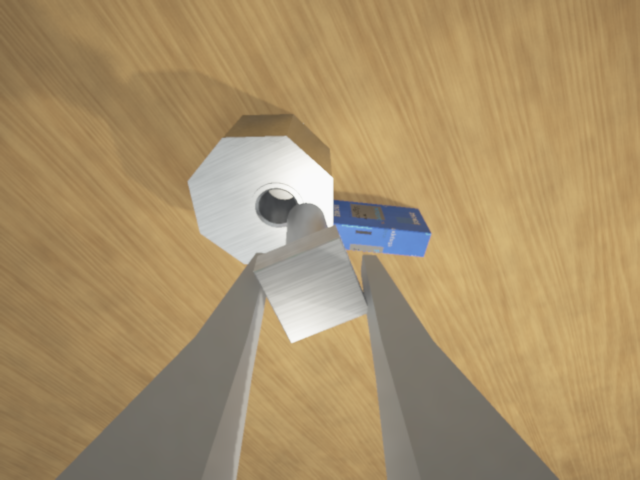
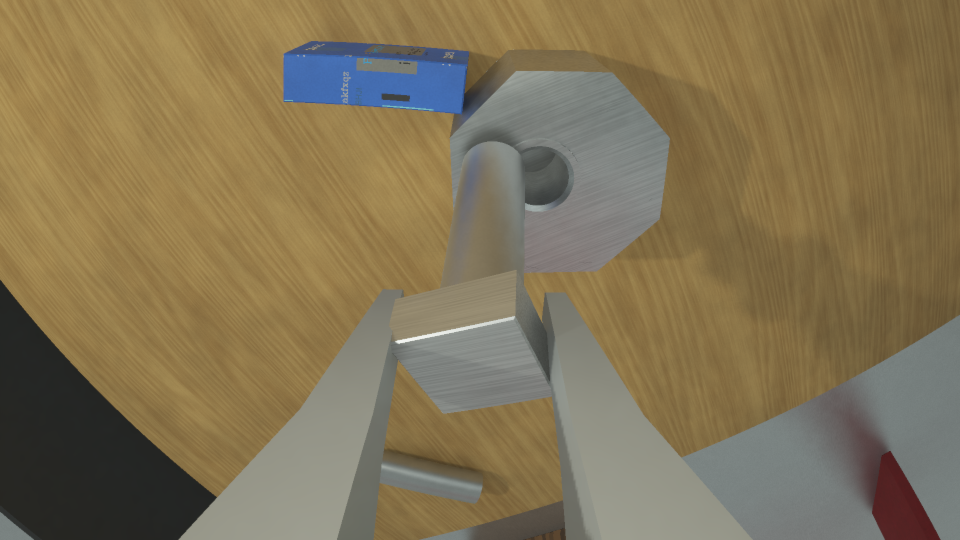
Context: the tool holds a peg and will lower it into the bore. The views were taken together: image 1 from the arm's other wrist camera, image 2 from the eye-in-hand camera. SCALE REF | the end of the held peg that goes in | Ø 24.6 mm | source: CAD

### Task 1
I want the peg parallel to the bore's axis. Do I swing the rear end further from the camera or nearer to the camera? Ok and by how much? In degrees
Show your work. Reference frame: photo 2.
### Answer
If it were straight, the peg would be seen about 21° from end-on
It's seen about 33° from end-on
Its rear end leans 33 - 21 = 12° further from the camera, so its leading end points nearer to the camera
So: 12 deg nearer
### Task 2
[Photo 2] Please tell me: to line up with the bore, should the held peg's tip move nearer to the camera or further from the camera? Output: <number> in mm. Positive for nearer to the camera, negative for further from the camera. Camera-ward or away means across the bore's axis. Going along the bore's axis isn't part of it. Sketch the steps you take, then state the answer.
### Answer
Photo 2: leading end at (493, 168), bore at (539, 179)
Photo 1: leading end at (306, 221), bore at (277, 208)
Let g be the gap along the axis, d the offset away from photo 2's camera, and s the offset to the right in photo 2
s ≈ -17.2 mm
In photo 2 it looks -8.8 mm out along the axis: 0.39 g + 0.92 d + 0.1 s = -8.8
In photo 1 it looks 3.3 mm out along the axis: 0.46 g - 0.8 d + 0.39 s = 3.3
Solving: g = 4.8 mm, d = -9.7 mm
So: -9.7
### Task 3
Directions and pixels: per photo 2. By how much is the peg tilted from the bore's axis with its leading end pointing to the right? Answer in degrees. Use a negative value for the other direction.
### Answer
6
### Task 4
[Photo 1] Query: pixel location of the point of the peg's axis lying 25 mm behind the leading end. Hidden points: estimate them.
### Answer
(307, 233)
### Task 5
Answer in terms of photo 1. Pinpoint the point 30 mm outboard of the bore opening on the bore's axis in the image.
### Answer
(271, 232)
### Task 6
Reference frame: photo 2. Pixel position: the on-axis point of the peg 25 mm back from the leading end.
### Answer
(489, 206)
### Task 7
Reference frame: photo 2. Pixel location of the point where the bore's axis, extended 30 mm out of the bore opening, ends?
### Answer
(547, 211)
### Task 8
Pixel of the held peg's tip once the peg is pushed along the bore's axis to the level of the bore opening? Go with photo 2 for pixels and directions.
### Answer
(493, 164)
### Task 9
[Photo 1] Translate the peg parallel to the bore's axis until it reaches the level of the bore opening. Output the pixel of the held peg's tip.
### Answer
(306, 217)
